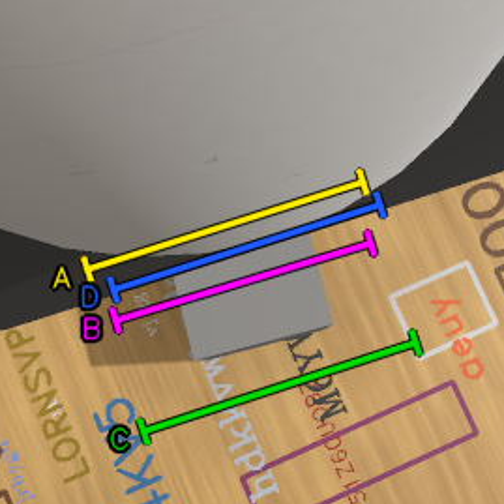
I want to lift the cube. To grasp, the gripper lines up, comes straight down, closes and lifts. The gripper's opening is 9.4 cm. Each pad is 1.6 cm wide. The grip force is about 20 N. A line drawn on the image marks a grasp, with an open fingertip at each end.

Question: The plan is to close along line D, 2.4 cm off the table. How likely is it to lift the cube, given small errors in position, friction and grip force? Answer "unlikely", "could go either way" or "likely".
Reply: likely
